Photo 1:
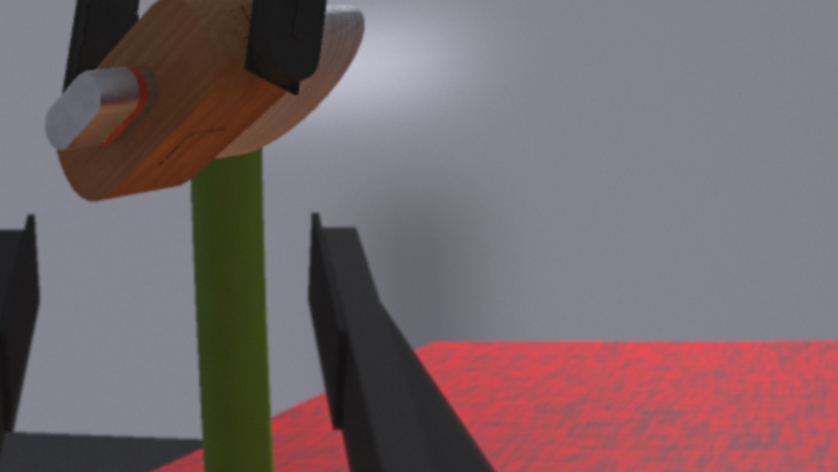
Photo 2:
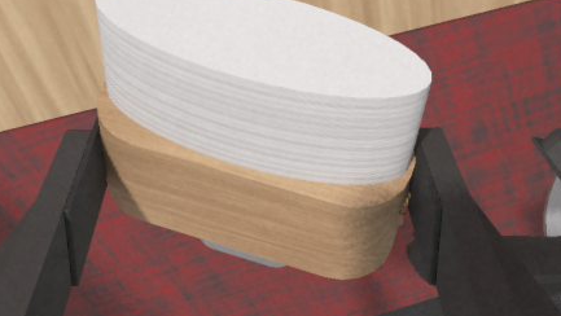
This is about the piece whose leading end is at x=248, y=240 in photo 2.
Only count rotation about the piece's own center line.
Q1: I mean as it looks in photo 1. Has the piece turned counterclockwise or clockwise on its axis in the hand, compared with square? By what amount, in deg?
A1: 18.8° counterclockwise

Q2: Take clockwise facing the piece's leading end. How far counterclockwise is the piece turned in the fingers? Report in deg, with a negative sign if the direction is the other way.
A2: 18.8

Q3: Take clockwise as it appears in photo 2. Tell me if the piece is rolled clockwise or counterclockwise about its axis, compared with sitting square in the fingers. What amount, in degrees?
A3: 18.8° clockwise
